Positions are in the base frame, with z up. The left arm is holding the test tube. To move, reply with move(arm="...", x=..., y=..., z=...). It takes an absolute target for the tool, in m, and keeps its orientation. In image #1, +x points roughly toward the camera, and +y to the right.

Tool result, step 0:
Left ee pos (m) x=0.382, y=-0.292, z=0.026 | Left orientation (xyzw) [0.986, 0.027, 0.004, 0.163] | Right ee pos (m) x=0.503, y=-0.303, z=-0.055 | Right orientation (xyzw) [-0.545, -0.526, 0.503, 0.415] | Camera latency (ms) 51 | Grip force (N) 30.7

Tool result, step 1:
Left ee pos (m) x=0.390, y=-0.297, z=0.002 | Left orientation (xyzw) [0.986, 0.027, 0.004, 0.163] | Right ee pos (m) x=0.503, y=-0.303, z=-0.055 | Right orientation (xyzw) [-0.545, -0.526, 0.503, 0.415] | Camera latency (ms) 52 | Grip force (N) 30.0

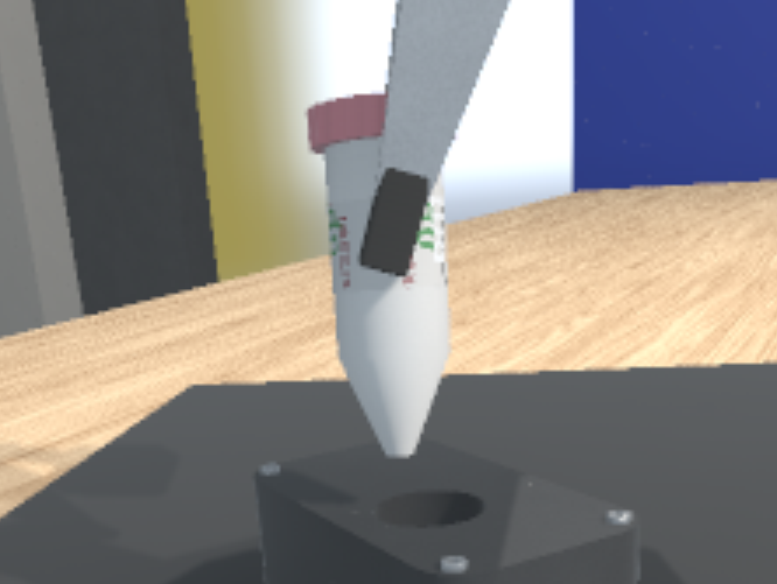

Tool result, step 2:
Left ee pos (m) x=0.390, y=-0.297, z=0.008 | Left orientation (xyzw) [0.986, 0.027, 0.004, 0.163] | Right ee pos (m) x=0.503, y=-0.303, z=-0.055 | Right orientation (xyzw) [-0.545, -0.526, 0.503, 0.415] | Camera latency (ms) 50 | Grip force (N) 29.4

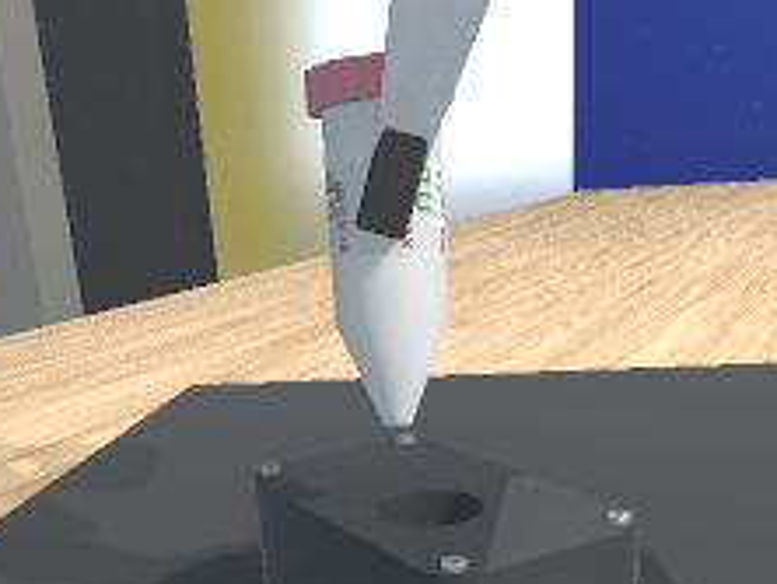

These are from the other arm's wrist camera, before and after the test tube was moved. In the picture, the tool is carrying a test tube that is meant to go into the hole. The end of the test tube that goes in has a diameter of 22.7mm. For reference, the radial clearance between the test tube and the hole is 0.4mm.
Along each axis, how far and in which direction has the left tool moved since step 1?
x=0.000, y=0.000, z=0.006
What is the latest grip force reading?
29.4 N
